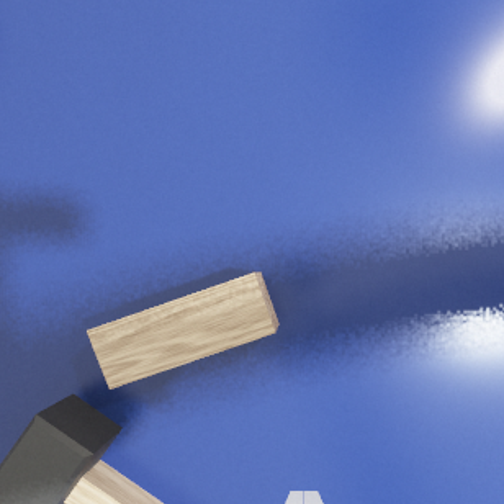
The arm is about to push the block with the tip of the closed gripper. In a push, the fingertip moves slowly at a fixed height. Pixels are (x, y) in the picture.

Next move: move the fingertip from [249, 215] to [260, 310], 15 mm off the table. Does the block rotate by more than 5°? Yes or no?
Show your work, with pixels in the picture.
In the picture, it goes mostly down.
The center of mass is at [189, 327].
The push's line passes right of the center of mass.
Pushing down, right of the center of mass, turns it clockwise.
Answer: Yes
